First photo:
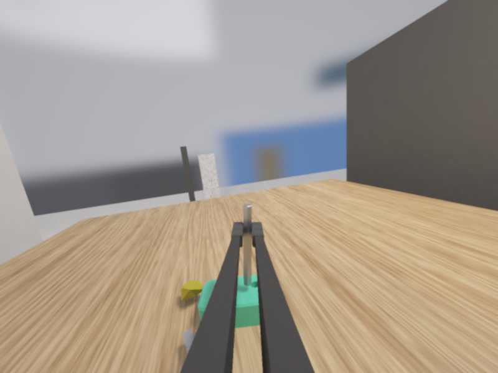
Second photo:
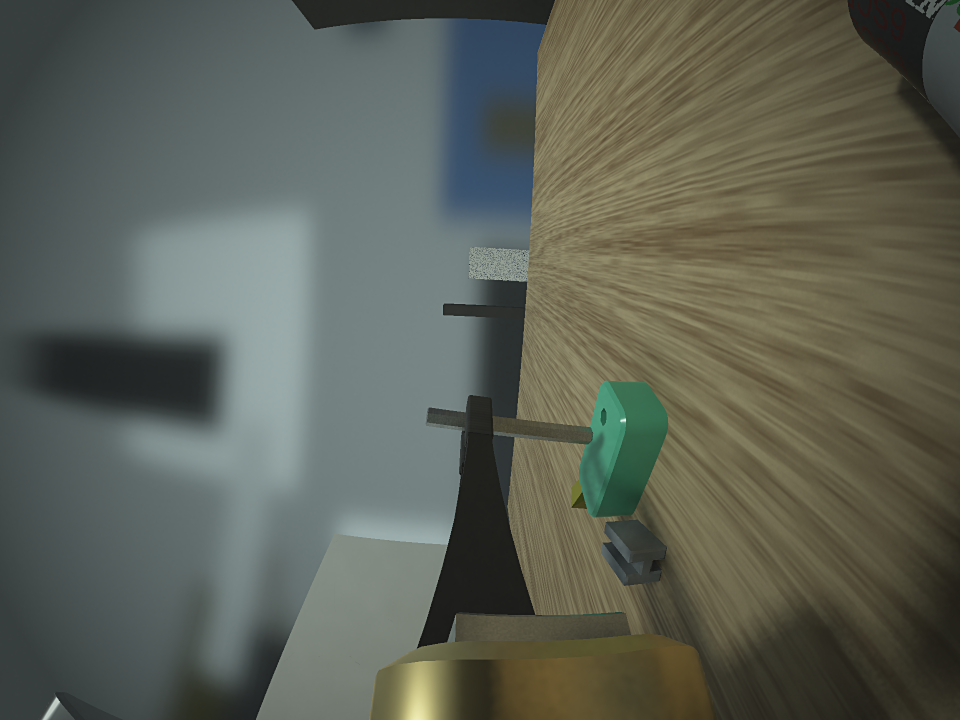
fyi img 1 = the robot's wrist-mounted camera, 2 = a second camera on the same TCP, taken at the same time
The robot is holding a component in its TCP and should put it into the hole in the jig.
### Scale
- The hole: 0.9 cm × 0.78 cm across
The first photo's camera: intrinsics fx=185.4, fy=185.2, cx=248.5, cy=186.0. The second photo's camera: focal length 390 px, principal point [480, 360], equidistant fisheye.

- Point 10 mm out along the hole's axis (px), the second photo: [583, 416]
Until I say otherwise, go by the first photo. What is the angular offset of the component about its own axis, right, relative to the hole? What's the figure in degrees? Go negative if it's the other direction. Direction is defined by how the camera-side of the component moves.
-1
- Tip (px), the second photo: [590, 436]
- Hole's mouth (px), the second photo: [603, 417]
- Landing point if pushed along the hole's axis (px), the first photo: [248, 289]
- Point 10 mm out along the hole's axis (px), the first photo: [254, 275]
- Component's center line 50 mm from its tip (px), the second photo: [483, 424]
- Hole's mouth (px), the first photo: [255, 284]
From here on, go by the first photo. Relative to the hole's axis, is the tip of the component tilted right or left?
Left
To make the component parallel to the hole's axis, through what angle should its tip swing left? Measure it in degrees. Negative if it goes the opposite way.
-6
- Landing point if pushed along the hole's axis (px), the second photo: [603, 436]
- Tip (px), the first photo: [247, 283]
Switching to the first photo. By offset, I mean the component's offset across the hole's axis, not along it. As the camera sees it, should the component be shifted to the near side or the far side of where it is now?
the far side
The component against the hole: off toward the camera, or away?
toward the camera
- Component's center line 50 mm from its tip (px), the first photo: [247, 232]
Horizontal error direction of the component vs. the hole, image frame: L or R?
L
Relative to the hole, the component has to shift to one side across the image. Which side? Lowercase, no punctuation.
right
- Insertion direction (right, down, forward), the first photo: [0.11, 0.97, 0.20]
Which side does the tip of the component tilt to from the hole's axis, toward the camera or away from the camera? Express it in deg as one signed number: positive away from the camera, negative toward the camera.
0
